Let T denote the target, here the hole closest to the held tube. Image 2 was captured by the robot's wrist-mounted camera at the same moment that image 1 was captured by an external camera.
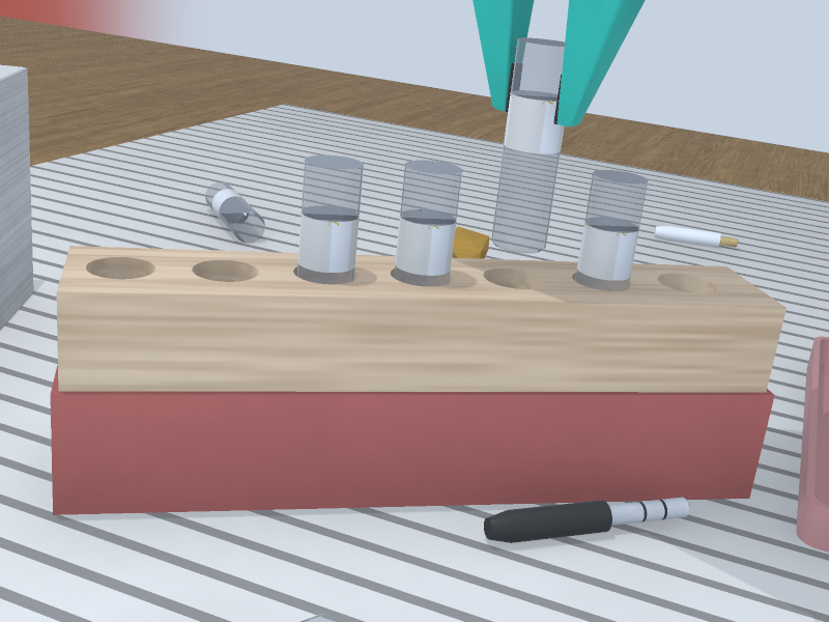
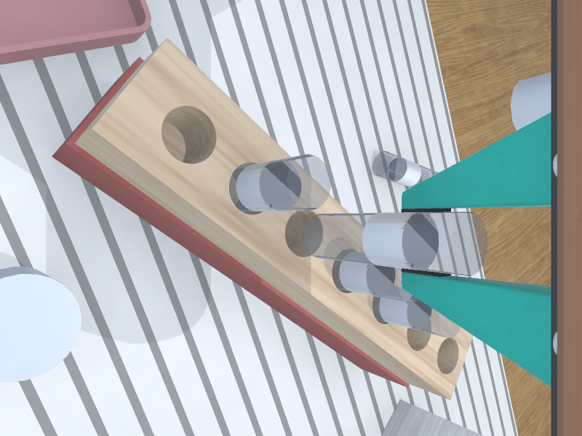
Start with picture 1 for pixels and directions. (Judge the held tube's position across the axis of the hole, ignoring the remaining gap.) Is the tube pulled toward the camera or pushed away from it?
pushed
